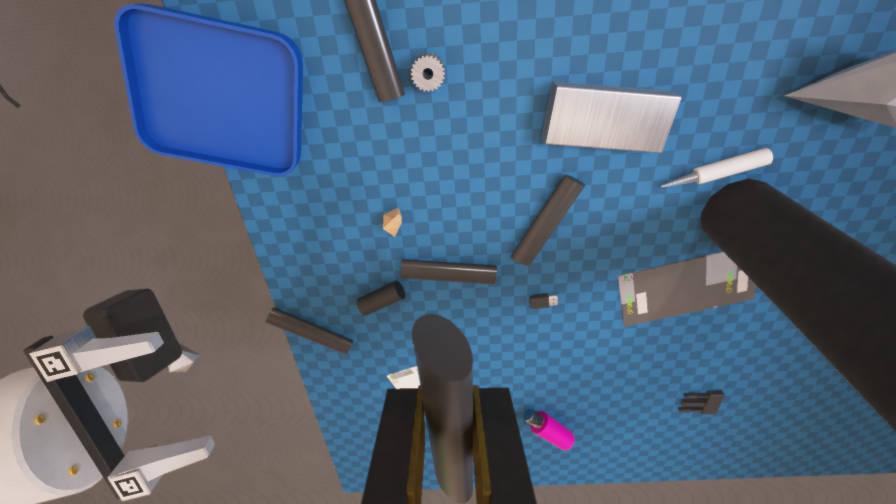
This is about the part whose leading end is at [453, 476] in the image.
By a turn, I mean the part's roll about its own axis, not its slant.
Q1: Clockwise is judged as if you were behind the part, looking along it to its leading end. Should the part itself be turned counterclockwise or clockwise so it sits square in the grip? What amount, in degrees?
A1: 29° clockwise
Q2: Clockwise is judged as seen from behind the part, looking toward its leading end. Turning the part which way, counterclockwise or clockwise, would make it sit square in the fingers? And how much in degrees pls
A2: 29° clockwise
